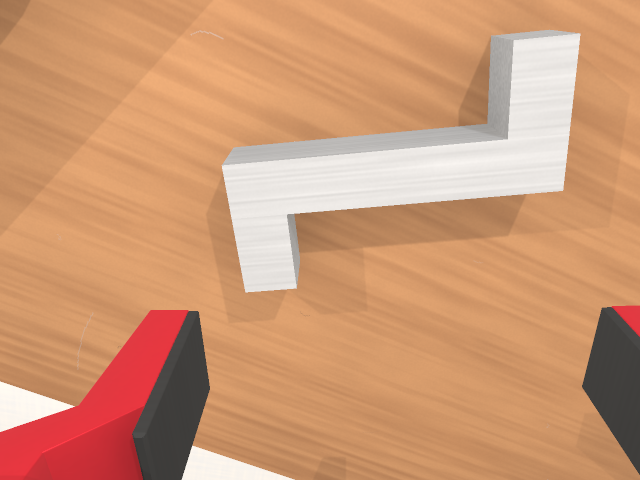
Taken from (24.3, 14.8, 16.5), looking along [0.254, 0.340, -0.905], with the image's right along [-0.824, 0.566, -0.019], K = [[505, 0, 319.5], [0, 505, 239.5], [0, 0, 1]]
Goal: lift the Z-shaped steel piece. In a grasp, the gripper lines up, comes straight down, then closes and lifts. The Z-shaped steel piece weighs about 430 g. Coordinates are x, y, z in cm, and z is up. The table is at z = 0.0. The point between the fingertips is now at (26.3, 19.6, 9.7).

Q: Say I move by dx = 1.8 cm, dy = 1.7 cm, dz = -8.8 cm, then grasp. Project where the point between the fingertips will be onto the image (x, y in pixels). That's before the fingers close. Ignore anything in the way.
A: (346, 247)

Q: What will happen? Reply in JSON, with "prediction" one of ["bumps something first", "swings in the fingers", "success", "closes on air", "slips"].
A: {"prediction": "bumps something first"}

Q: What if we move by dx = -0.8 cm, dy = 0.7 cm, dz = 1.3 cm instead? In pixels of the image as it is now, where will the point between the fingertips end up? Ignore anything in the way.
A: (479, 412)

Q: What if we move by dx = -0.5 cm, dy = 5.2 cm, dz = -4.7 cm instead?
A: (486, 363)

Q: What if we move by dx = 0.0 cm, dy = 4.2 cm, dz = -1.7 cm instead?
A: (484, 430)

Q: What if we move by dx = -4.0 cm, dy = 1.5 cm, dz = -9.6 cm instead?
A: (490, 144)

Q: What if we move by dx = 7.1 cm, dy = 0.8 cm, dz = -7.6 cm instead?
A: (203, 319)

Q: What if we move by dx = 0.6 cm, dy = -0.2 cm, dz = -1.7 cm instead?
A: (356, 300)
